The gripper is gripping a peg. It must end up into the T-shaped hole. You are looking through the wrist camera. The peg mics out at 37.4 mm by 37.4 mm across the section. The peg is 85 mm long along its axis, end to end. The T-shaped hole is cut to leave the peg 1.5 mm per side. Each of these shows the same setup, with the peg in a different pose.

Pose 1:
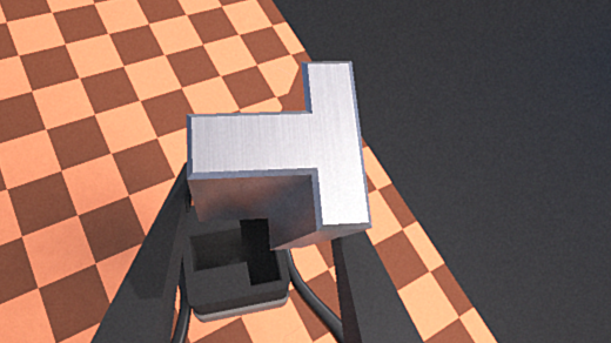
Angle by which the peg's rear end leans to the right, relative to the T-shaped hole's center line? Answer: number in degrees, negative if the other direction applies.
4
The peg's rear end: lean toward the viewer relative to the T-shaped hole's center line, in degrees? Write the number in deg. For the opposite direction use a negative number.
12
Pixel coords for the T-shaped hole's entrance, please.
(232, 246)
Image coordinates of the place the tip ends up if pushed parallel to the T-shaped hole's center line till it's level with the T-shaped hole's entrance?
(250, 243)

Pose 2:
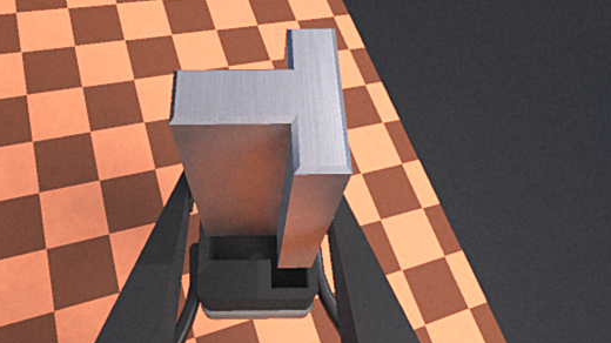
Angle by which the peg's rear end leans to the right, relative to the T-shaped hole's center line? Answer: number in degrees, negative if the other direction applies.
0
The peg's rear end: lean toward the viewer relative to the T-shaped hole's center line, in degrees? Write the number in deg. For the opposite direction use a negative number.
0
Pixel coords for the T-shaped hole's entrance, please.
(256, 238)
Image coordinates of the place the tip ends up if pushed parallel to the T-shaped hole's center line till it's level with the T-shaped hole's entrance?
(257, 238)

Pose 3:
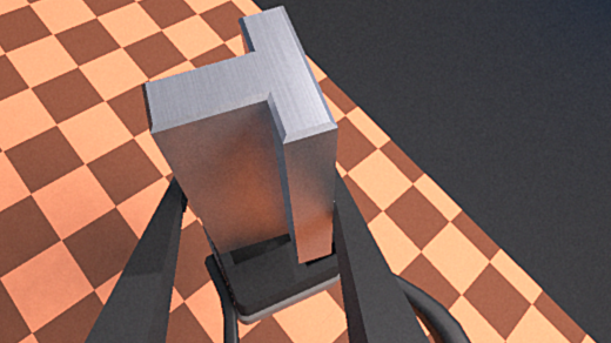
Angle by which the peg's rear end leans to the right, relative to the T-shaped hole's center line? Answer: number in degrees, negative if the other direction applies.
-7
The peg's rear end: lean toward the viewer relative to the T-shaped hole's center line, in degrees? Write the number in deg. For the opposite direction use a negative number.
-3
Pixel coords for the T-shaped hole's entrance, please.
(272, 225)
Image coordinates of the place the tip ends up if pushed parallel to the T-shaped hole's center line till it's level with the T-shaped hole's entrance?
(264, 236)

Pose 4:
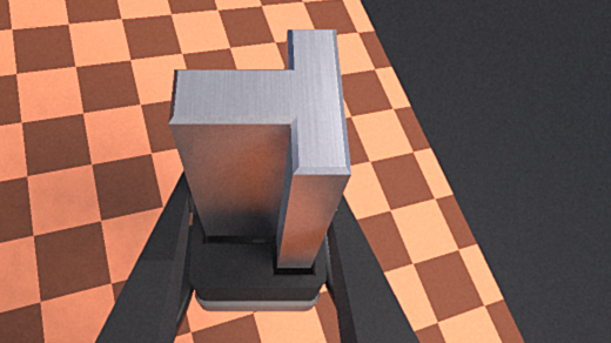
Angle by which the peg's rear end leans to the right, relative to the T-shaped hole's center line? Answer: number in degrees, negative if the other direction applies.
0
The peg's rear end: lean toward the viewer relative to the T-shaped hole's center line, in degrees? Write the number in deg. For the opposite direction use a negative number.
0
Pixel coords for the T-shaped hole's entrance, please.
(257, 219)
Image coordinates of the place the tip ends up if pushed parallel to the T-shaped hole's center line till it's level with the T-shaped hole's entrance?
(257, 219)

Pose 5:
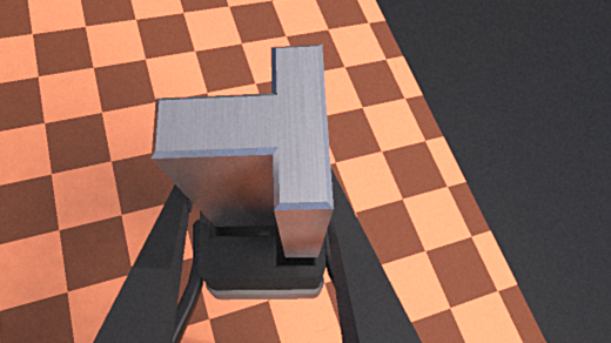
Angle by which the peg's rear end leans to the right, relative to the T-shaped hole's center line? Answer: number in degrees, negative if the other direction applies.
-2
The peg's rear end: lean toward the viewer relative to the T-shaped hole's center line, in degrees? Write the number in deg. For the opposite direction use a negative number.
6
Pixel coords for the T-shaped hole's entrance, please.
(260, 213)
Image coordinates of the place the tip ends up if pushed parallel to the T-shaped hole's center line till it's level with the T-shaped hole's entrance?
(266, 216)

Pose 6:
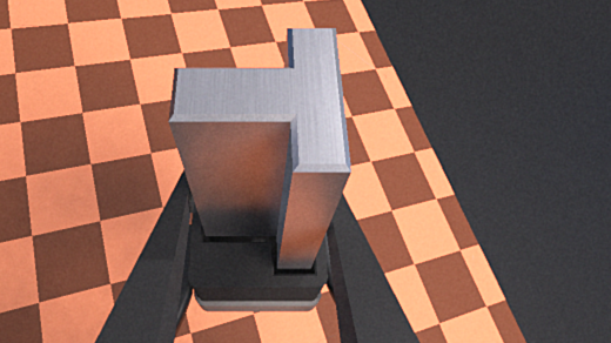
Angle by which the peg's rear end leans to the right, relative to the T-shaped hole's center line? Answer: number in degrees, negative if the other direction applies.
0
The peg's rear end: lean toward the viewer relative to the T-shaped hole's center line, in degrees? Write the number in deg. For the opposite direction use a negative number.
0
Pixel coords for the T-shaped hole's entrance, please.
(257, 218)
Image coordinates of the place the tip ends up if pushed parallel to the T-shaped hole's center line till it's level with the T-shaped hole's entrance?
(257, 218)

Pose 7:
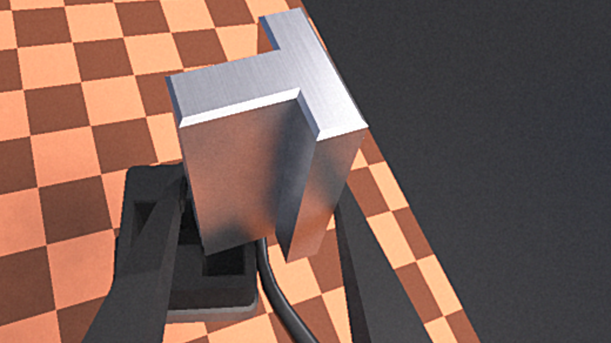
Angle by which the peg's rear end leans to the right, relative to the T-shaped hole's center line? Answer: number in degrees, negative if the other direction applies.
0
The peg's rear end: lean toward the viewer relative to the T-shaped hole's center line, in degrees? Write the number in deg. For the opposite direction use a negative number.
0
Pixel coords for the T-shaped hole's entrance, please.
(187, 221)
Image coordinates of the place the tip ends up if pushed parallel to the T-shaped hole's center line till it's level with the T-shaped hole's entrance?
(250, 223)

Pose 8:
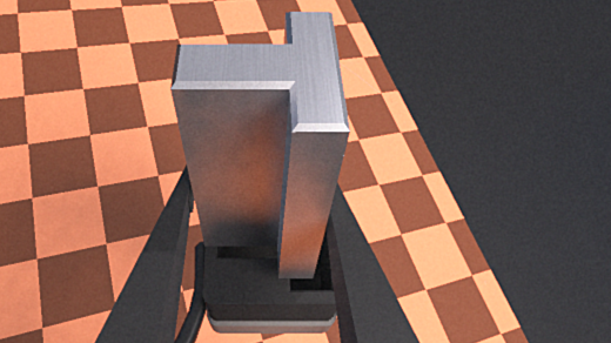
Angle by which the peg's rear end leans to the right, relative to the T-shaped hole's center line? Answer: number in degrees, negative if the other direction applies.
0
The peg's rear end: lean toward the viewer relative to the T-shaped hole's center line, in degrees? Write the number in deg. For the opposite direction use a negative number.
-5
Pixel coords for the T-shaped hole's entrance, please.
(272, 233)
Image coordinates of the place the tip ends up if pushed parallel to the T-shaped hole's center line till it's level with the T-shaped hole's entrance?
(257, 230)
